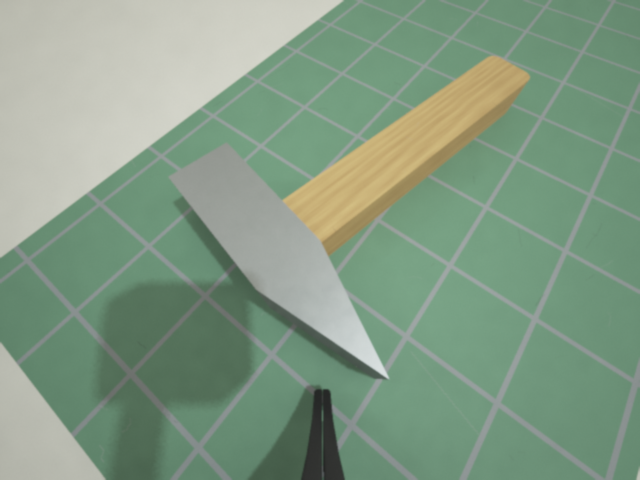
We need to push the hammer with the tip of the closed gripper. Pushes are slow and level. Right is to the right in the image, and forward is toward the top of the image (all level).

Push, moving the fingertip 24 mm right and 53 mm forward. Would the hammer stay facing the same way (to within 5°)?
No.

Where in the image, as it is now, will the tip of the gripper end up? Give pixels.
(375, 258)

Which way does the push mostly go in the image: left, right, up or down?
up

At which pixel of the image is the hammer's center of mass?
(280, 235)
